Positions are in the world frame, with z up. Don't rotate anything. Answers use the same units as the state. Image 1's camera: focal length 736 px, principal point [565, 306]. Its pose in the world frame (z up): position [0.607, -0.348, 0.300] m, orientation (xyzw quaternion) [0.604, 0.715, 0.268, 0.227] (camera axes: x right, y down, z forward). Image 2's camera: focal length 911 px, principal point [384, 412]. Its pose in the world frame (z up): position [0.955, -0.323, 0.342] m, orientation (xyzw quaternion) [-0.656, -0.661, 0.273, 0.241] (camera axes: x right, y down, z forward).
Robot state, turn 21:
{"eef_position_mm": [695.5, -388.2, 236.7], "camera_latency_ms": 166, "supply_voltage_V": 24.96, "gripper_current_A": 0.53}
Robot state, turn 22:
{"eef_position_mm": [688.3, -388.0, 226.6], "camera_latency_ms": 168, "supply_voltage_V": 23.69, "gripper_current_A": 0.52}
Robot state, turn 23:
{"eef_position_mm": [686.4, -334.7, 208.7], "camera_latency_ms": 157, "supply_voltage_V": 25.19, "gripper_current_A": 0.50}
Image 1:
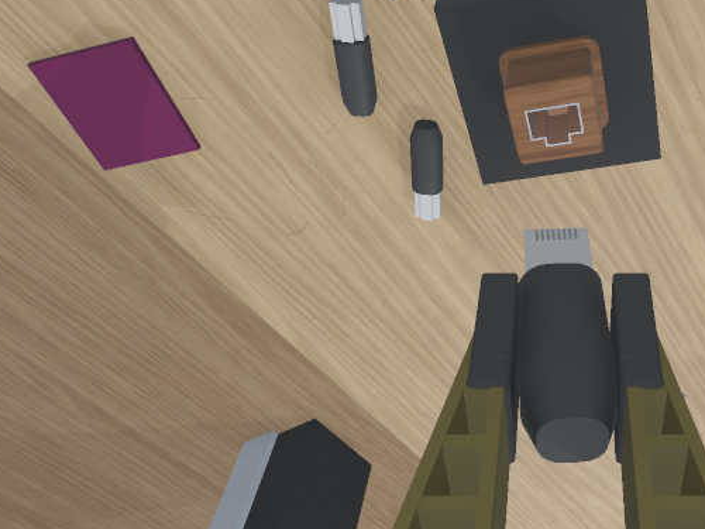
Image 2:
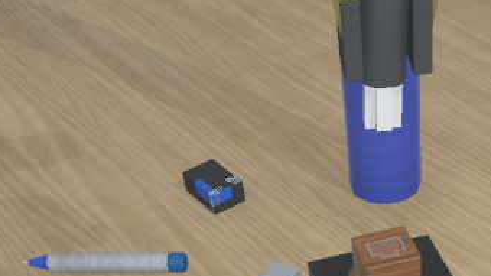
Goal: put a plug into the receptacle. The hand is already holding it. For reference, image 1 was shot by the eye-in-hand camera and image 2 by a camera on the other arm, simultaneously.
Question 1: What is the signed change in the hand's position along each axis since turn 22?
[-1.9, 53.3, -17.9]
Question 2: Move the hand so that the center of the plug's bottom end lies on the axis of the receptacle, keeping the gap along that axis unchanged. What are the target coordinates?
[687.0, -335.4, 208.7]
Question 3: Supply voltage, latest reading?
25.19 V
